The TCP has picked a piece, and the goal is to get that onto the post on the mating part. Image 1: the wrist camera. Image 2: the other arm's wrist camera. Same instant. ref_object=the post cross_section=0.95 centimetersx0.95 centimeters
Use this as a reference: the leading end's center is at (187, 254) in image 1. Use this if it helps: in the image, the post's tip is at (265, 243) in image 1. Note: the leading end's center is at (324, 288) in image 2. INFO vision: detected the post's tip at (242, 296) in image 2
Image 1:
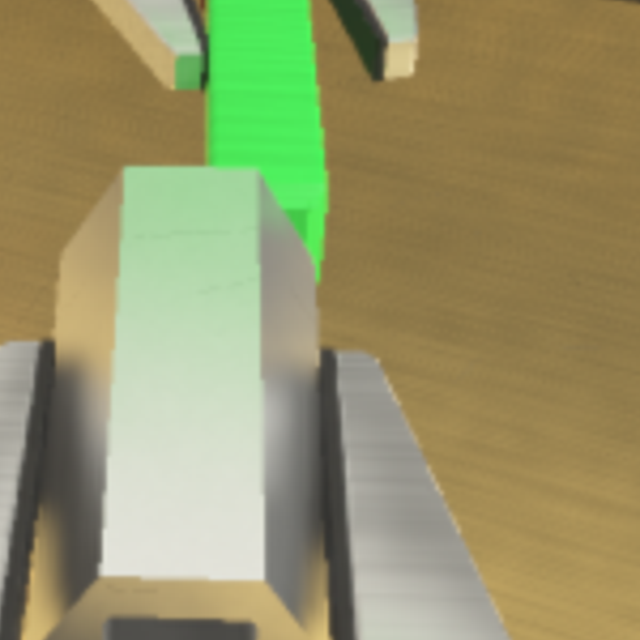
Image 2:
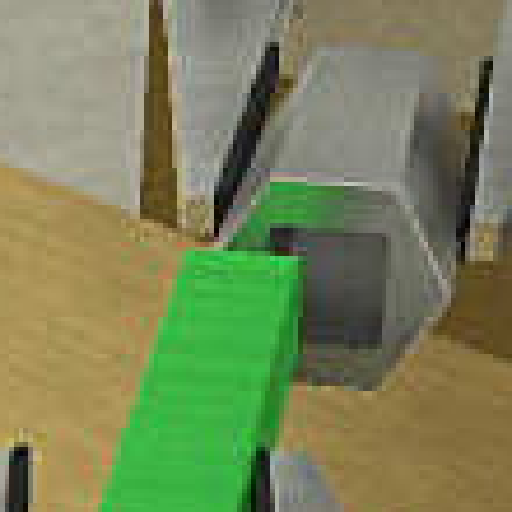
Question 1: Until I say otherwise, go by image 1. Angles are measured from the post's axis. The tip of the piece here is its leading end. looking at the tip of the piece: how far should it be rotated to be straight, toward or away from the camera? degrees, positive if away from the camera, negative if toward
+9°

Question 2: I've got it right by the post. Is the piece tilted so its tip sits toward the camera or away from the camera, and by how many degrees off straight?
Tip toward the camera, 9°

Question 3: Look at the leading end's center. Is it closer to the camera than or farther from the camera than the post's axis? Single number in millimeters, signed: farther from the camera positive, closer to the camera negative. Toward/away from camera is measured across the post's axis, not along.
-1

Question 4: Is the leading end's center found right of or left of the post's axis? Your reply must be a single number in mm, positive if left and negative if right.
+6

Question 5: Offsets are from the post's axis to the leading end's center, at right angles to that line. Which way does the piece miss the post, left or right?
left
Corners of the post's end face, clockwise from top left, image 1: (219, 199), (317, 201), (310, 286), (215, 283)
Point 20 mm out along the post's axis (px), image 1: (271, 382)
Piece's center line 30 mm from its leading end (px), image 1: (181, 528)
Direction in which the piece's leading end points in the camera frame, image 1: [0.05, -0.75, 0.66]
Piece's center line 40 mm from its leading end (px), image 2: (363, 146)
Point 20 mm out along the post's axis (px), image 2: (274, 186)
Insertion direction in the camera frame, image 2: [-0.21, 0.62, -0.76]
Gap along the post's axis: 2 mm
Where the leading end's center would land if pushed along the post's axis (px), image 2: (321, 301)
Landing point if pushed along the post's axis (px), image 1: (187, 239)
